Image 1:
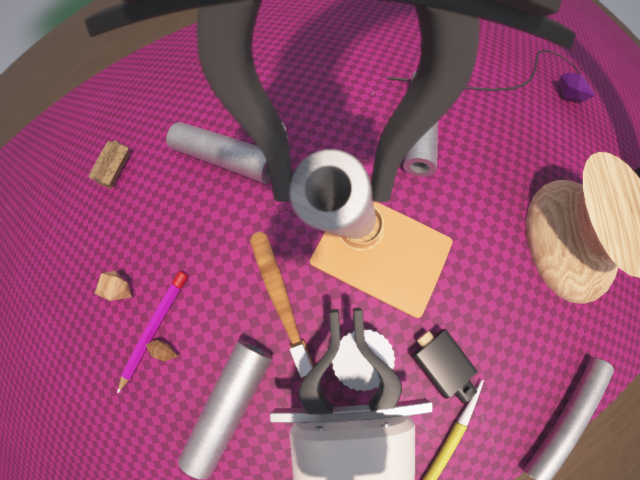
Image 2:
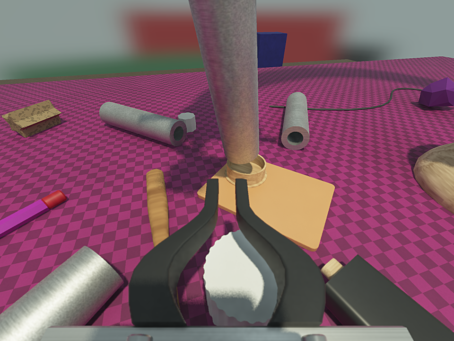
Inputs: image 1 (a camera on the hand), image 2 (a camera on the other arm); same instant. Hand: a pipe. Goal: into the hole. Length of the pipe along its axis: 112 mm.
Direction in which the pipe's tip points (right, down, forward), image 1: [0.21, 0.01, 0.98]

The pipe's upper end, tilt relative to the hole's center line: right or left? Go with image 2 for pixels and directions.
Left

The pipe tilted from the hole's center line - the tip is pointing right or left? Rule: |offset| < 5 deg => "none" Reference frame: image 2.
Right

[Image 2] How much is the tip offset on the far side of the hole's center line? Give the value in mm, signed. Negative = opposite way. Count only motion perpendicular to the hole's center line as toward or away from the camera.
-2.7

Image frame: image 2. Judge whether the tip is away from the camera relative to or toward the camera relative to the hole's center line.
Toward
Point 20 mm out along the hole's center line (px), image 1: (363, 211)
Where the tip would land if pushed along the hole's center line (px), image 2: (240, 163)
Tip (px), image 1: (355, 218)
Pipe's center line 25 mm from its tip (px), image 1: (352, 215)
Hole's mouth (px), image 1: (361, 222)

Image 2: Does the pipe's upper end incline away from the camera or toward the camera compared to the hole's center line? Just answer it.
Toward

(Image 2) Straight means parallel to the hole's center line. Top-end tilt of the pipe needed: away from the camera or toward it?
The top end needs tilting 17° away from the camera.
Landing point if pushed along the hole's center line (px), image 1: (354, 225)
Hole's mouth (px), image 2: (246, 162)
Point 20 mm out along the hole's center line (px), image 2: (248, 141)
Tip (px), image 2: (241, 150)

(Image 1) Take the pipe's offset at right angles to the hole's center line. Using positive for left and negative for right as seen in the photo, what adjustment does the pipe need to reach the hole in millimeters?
-4.3 mm

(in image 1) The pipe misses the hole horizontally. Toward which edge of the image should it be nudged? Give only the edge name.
right

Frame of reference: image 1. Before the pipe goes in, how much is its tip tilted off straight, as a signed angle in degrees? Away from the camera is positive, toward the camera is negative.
+18°

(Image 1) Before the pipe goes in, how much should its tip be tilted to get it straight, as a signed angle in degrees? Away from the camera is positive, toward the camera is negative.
-18°
